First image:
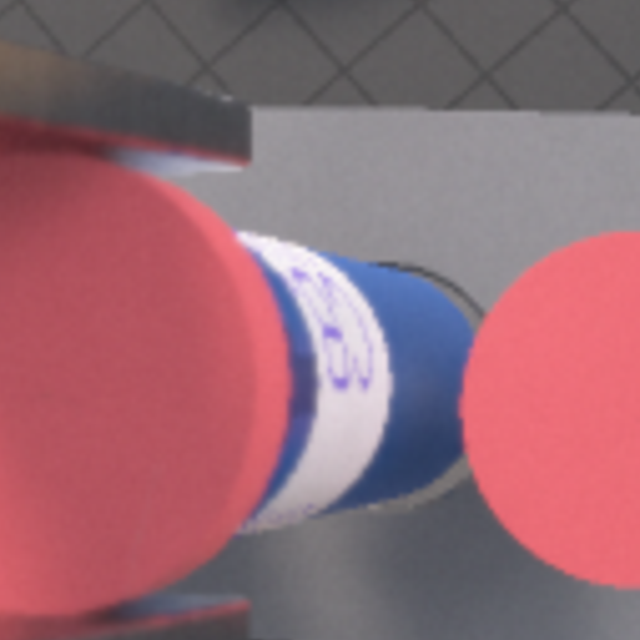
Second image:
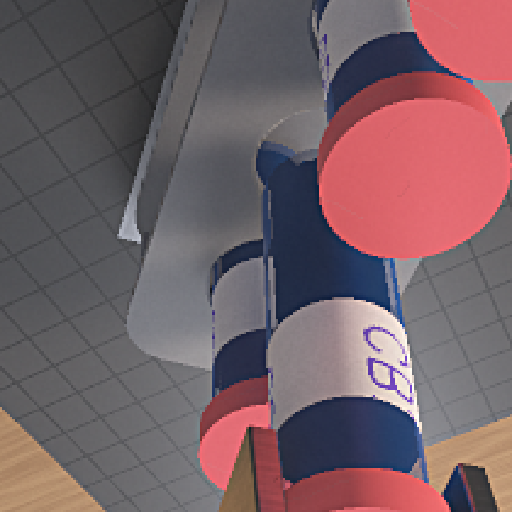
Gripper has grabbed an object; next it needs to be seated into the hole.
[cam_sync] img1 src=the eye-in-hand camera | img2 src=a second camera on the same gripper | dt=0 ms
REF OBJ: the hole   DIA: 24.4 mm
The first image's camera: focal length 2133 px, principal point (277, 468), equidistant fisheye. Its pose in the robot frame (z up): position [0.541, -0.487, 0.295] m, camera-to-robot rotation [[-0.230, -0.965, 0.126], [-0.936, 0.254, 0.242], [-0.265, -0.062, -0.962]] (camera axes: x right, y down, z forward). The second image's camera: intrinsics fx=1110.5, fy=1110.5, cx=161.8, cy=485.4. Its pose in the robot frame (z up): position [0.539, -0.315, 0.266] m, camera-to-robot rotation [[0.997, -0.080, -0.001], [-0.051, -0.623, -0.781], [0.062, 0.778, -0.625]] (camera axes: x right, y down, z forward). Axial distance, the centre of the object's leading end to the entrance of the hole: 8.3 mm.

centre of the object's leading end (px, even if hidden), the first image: (372, 384)
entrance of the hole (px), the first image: (384, 388)
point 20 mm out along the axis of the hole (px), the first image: (336, 389)
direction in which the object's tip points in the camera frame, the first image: [0.27, -0.04, 0.96]
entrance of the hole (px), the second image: (318, 167)
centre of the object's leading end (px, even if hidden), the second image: (321, 197)
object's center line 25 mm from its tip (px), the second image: (329, 281)
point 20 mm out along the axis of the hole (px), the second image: (324, 231)
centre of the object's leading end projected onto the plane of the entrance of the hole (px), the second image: (319, 171)
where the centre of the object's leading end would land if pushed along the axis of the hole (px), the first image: (391, 384)
